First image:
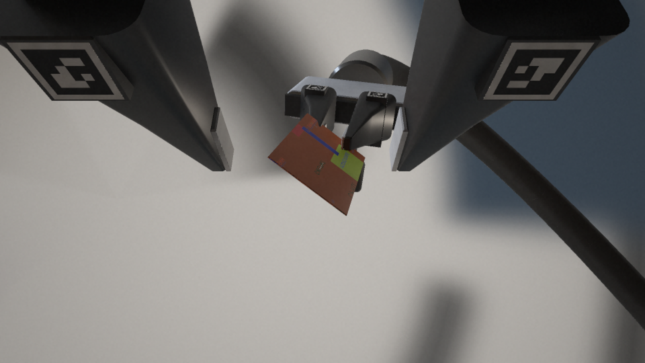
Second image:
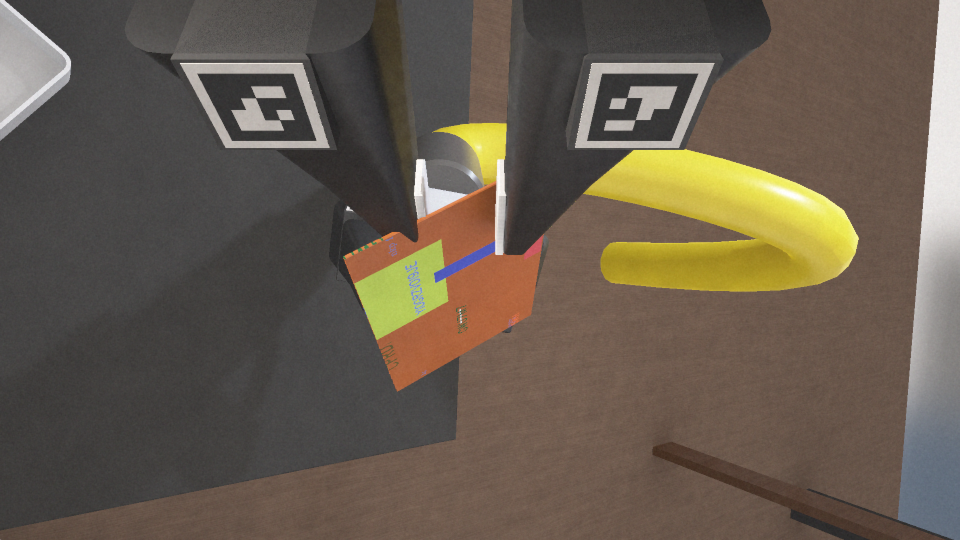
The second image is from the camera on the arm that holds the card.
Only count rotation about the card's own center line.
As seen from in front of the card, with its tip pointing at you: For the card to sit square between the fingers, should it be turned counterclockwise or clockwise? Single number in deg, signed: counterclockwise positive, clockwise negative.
31.7
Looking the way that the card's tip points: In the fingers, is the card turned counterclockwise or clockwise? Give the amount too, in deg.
Counterclockwise, 31.7 deg
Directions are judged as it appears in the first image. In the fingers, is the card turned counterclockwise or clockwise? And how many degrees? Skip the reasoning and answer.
Clockwise, 31.7 deg
